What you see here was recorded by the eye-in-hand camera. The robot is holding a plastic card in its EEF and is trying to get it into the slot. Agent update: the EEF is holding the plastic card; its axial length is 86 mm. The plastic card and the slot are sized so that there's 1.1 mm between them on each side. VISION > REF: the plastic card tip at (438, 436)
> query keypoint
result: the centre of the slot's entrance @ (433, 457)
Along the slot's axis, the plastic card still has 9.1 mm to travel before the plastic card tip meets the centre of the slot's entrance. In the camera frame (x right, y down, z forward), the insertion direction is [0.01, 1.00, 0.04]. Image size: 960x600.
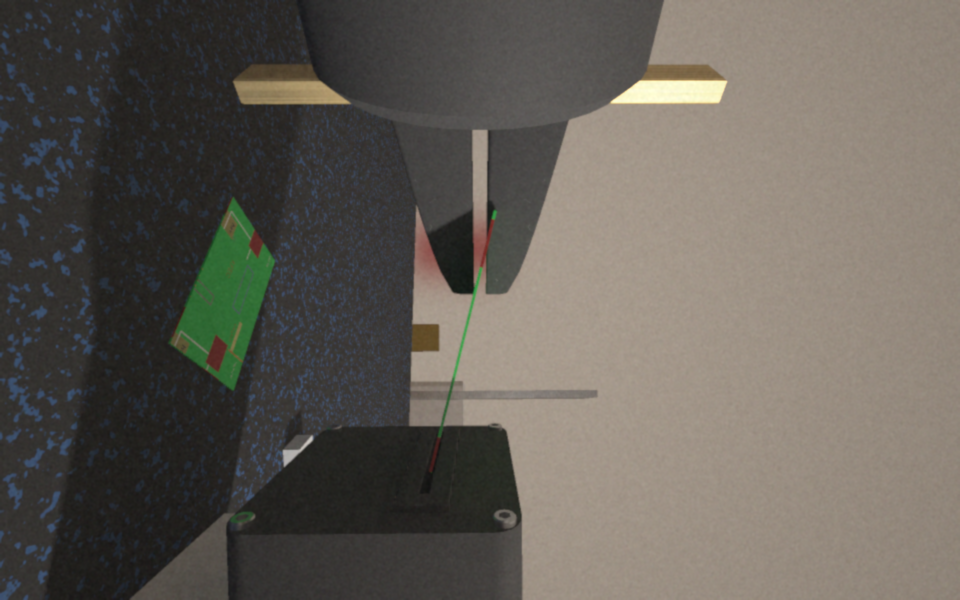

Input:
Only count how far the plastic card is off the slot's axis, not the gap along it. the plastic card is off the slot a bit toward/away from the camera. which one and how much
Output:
toward, 2.1 mm
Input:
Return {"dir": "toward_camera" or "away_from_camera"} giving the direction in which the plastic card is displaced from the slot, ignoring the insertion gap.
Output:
{"dir": "toward_camera"}
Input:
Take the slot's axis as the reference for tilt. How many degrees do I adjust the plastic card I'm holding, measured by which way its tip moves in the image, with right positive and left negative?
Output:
14°
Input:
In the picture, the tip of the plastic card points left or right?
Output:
left
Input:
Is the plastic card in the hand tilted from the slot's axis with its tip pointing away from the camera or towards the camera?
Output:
away
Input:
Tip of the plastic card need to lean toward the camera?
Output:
Yes
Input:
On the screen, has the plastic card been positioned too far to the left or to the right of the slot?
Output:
It has been positioned too far to the right.
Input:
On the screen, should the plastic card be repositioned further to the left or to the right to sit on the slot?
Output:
It should be repositioned further to the left.
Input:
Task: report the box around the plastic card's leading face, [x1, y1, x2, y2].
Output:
[429, 411, 445, 470]
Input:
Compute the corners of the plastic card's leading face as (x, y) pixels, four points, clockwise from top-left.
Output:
(443, 411), (445, 411), (432, 470), (429, 469)
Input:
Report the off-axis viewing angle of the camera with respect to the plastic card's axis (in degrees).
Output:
65°
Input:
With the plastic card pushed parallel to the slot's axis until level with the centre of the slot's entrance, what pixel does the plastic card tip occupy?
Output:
(439, 459)
